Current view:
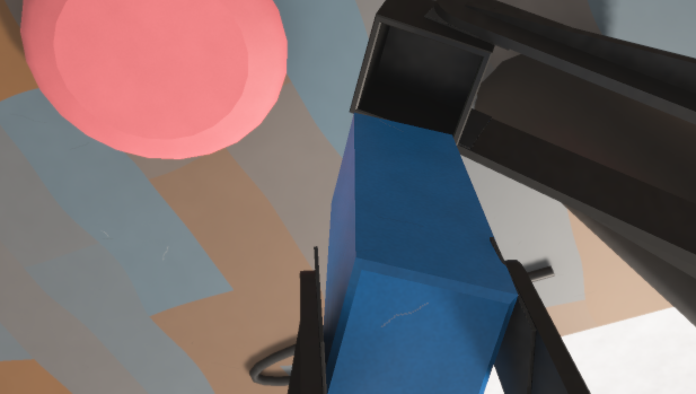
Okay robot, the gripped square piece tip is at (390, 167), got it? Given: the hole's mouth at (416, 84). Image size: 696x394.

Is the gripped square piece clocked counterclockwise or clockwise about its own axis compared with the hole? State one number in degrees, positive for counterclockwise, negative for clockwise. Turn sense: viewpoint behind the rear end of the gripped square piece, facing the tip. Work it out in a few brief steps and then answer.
Across its tip, its midline runs from (347, 157) to (433, 177)
Matched to the hole, that would run from (347, 156) to (433, 179)
So it's rolled about 2° counterclockwise
So: 2
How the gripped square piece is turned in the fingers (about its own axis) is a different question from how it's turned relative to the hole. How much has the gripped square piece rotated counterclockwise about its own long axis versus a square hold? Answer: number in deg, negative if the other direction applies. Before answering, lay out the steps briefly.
Across its tip, its midline runs from (347, 157) to (433, 177)
Square in the fingers, that would run from (345, 169) to (435, 166)
So it's rolled about 16° clockwise
So: -16
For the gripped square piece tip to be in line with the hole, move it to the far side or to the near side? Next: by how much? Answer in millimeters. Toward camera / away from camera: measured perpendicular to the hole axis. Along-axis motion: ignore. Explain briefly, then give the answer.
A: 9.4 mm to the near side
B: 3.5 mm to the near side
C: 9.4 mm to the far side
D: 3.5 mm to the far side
Tip at (390, 167), hole at (416, 84)
Gap along the axis ≈ 29.1 mm
Pushed straight in, it lands at (414, 115)
Its miss has a component of 28.5 px to the far side
Scale that way ≈ 3.03 px/mm
Offset = 28.5 / 3.03 = 9.4 mm
So: A
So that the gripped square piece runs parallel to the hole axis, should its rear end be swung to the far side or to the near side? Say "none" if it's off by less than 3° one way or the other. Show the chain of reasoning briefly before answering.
Tip at (390, 167)
50 mm back along its center line: (402, 255)
If it were straight, that would be at (331, 294)
The difference has a component of 55.5 px to the near side
At about 3.63 px/mm, that's 55.5 / 3.63 = 15.3 mm
Its rear end leans asin(15.3 / 50) = 18° that way, so its tip points to the far side
So: Far side
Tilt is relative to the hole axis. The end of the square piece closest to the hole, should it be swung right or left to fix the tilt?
It should be swung right.
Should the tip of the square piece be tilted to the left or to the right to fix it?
The tip should be tilted to the right.
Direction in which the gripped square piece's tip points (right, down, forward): [0.08, -0.29, 0.95]
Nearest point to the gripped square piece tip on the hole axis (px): (391, 134)
